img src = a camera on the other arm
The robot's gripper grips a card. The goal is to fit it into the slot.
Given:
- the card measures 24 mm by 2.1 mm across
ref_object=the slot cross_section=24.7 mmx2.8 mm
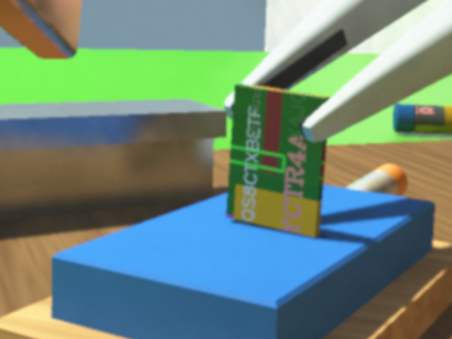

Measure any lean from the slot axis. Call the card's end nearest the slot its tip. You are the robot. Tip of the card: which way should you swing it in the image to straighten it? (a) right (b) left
a
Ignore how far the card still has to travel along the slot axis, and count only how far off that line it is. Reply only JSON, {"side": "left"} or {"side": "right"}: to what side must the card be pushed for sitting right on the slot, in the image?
{"side": "right"}
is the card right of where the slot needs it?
no
